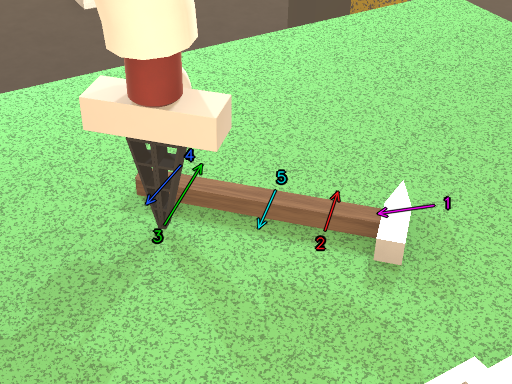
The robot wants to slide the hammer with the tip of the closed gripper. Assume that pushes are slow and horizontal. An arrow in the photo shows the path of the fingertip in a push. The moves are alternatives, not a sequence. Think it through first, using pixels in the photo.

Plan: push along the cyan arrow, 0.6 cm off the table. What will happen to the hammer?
Center of mass: [374, 222]
Path: [275, 190] to [258, 227]
Looking along the push, its line passes 10.6 cm right of the center of mass.
Pushing on the right turns it counterclockwise.
Answer: It slides, and turns counterclockwise by about 25° (seen from above).

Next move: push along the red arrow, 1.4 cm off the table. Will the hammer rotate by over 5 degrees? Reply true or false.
Center of mass: [374, 222]
Path: [325, 230] to [337, 192]
Looking along the push, its line passes 4.2 cm left of the center of mass.
Pushing on the left turns it clockwise.
Answer: true

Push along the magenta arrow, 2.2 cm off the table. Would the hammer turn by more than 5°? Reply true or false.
Center of mass: [374, 222]
Path: [434, 205] to [378, 213]
Looking along the push, its line passes 0.1 cm right of the center of mass.
That leaves almost no lever to turn it.
Answer: false
